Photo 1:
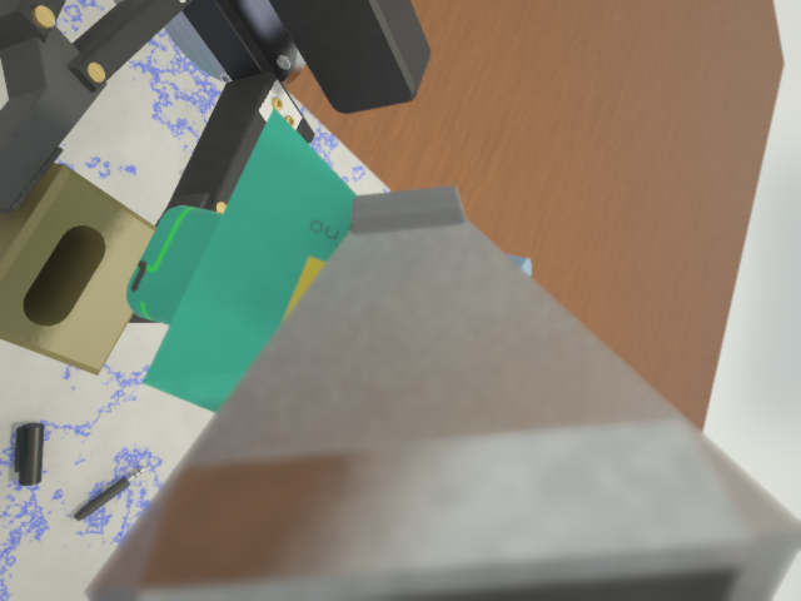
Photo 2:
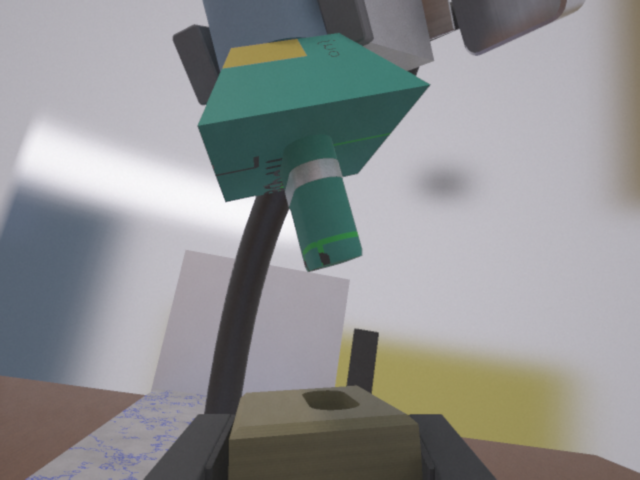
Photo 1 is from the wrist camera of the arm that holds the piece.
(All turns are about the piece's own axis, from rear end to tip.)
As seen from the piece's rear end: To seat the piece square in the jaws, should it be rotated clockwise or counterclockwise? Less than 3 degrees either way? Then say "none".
clockwise

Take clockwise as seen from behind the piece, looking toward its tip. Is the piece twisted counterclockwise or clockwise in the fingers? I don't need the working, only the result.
counterclockwise

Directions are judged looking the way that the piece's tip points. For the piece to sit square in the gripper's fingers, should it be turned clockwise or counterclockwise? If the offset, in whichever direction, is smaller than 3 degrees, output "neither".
clockwise

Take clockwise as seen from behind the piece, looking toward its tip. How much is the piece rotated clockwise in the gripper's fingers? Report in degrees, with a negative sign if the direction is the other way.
-31.6
